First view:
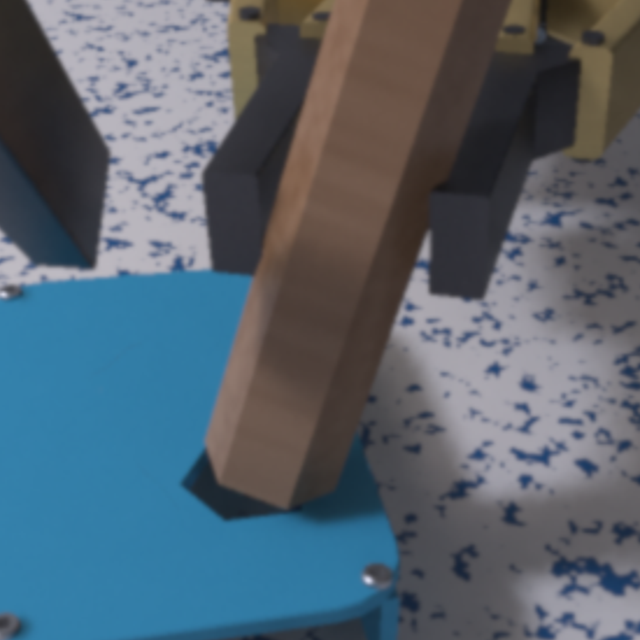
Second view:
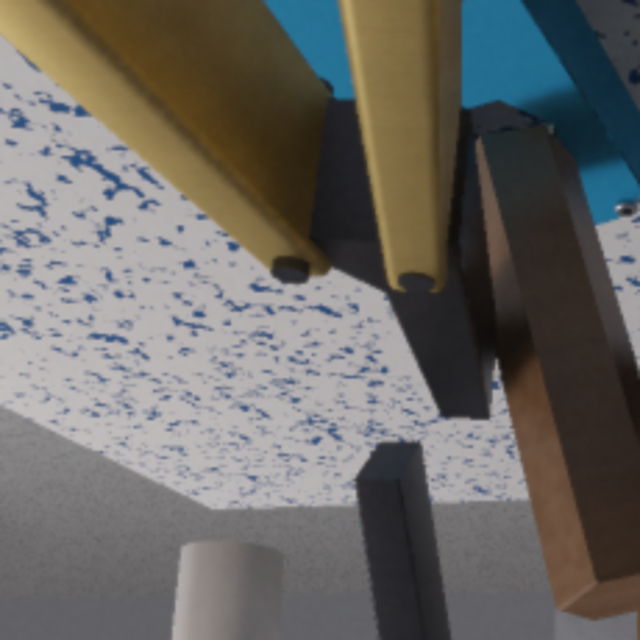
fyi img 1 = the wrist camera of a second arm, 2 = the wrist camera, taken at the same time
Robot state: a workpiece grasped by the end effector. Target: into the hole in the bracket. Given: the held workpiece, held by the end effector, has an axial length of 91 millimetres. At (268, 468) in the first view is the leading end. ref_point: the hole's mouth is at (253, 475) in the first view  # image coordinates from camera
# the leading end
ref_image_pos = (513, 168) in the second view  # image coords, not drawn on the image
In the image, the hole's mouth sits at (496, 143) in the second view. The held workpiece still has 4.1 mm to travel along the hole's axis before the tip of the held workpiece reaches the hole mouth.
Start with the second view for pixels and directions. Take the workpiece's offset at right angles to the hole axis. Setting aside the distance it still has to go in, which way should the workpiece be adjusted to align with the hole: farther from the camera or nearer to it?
Nearer

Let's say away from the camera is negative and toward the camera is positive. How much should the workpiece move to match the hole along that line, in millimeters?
+2 mm
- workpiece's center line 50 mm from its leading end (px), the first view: (350, 218)
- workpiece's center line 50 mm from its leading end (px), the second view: (572, 380)
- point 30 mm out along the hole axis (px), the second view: (490, 280)
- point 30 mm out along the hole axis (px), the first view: (249, 336)
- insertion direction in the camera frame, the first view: [-0.05, 0.82, 0.57]

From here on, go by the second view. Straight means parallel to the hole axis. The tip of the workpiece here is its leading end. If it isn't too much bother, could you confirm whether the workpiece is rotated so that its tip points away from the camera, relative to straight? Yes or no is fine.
Yes

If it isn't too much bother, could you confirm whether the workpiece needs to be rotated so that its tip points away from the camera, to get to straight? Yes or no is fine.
No
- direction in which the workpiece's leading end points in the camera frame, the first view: [-0.32, 0.83, 0.46]
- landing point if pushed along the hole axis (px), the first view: (269, 485)

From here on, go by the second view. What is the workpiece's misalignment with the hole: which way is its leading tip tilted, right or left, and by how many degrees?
Left, 14 degrees

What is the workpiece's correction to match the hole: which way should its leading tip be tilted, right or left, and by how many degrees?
Right, 14 degrees
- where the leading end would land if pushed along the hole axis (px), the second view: (514, 150)
